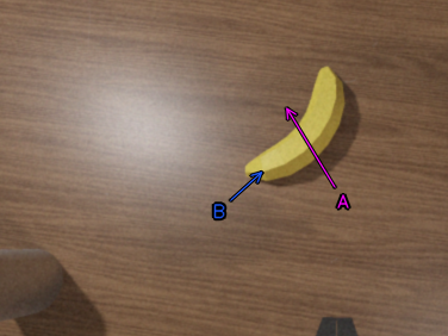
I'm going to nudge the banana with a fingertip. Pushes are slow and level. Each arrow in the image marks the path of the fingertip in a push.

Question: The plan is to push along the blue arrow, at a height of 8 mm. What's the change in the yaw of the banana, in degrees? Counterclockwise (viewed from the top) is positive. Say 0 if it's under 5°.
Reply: 0
